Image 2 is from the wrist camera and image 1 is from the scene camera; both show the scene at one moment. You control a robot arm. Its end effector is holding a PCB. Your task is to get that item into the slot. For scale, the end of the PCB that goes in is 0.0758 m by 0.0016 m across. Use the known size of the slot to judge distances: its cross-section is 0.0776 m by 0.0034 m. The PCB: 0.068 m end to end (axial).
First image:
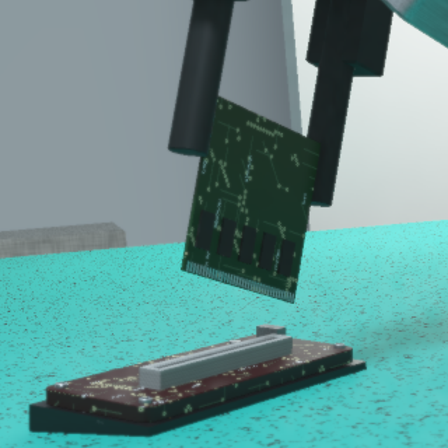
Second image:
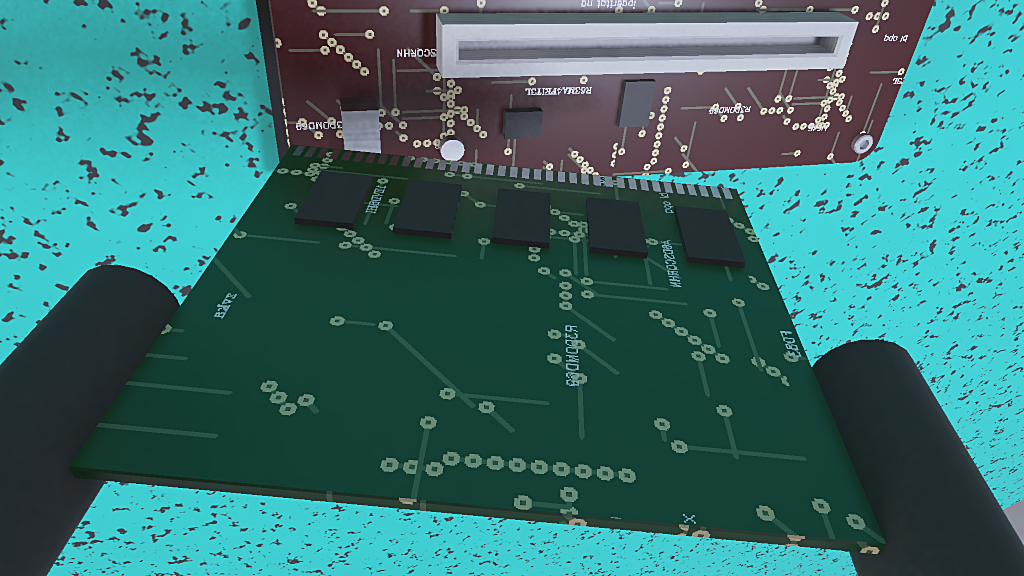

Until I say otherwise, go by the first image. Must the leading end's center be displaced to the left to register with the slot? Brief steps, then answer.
Leading end at [240, 288], slot at [220, 351]
Gap along the axis ≈ 18.5 mm
Pushed straight in, it lands at [239, 334]
Its miss has a component of 18.9 px to the right
Scale that way ≈ 2.6 px/mm
Offset = 18.9 / 2.6 = 7.3 mm
Final answer: Yes
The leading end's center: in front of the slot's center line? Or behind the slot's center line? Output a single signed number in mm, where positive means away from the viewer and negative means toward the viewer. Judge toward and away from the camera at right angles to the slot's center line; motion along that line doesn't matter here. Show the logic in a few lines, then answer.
The first image: leading end at [240, 288], slot at [220, 351]
The second image: leading end at [514, 170], slot at [661, 48]
Let g be the gap along the axis, d the offset away from the first image's camera, and s the offset to the right in the first image
s ≈ 7.3 mm
In the first image it looks 25.0 mm out along the axis: 0.98 g + 0.2 d = 25.0
In the second image it looks 29.5 mm across the axis (down is positive): 0.93 d - 0.37 s = 29.5
Solving: g = 18.4 mm, d = 34.6 mm
Final answer: 34.6
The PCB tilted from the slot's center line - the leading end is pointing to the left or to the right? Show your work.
Leading end at [240, 288]
50 mm back along its center line: [261, 164]
If it were straight, that would be at [242, 161]
The difference has a component of 19.4 px to the right
At about 2.55 px/mm, that's 19.4 / 2.55 = 7.6 mm
Its tail end leans asin(7.6 / 50) = 9° that way, so its leading end points to the left
Final answer: Left
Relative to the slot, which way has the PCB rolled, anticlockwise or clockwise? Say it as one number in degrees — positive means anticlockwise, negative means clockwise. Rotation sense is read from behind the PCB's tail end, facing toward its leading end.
-1
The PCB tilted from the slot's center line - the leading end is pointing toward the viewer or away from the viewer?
Toward
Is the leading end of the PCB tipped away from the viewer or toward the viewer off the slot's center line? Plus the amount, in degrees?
14 degrees toward
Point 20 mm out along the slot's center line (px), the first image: [221, 298]
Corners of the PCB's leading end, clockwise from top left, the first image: [183, 271], [186, 271], [292, 303], [288, 302]
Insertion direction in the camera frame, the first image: [-0.03, 0.98, 0.18]
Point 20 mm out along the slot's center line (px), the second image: [708, 86]
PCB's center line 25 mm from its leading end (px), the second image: [506, 252]
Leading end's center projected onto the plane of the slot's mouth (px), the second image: [491, 126]
